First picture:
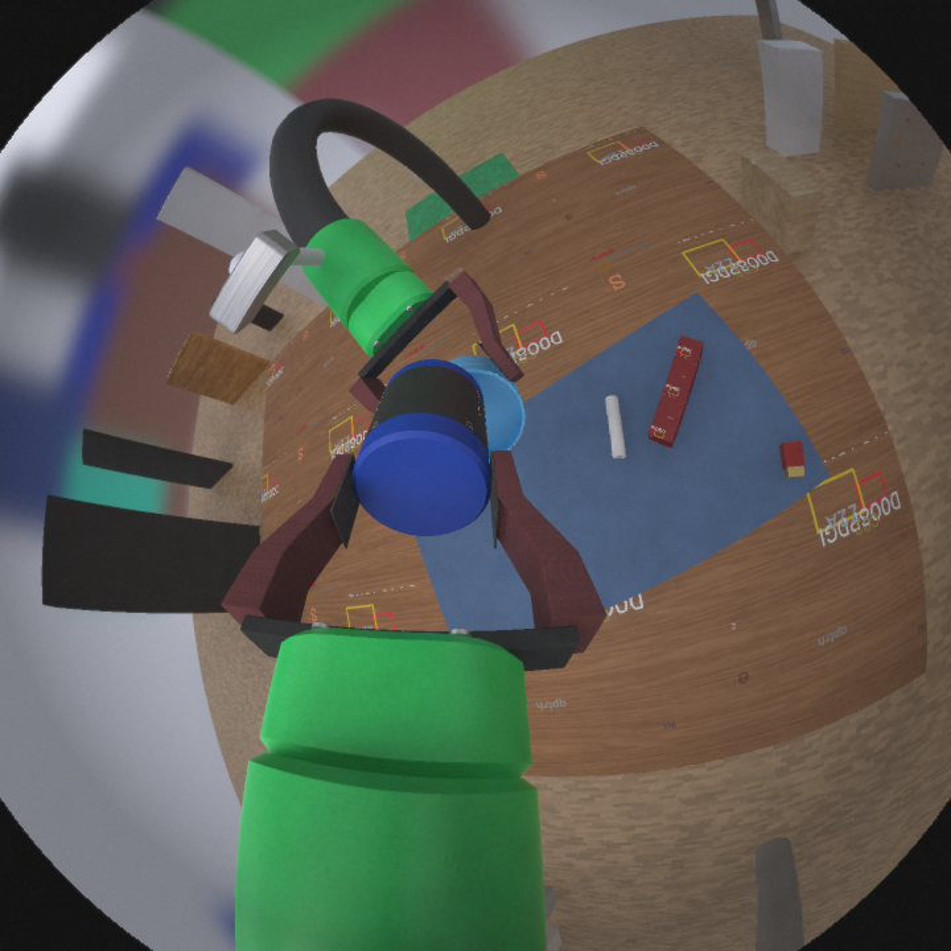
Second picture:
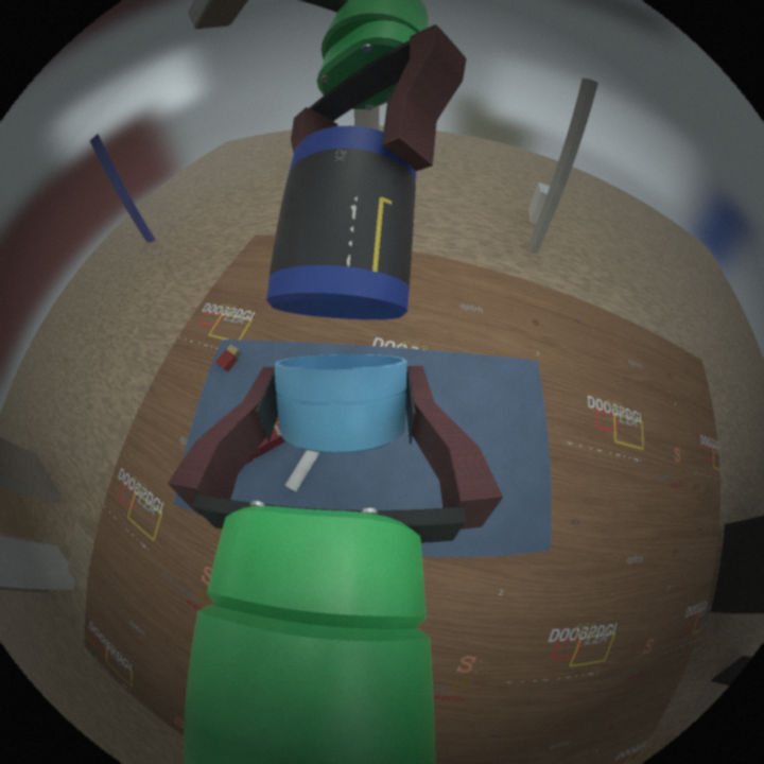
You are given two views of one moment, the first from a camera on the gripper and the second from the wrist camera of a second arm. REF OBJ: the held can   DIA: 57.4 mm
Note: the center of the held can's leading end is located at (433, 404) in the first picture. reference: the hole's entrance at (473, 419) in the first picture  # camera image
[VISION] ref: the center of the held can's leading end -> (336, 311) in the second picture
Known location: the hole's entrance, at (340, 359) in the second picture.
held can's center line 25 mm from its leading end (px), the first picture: (429, 428)
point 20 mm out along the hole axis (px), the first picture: (474, 433)
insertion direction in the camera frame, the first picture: [-0.03, -0.55, 0.83]
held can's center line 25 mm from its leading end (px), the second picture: (342, 253)
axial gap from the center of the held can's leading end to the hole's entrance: 0.0231 m
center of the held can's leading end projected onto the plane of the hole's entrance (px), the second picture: (337, 367)
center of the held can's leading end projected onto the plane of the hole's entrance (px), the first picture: (436, 391)

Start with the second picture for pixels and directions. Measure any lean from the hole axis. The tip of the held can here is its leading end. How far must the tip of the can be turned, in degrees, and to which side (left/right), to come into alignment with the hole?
5 degrees, right

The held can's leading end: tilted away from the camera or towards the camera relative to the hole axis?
towards

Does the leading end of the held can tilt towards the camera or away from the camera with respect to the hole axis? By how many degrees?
4° towards

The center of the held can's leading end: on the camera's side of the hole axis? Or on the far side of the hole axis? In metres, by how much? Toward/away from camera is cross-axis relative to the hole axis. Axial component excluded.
0.0308 m to the camera's side

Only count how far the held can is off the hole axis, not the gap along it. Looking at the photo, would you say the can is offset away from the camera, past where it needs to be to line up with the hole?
No
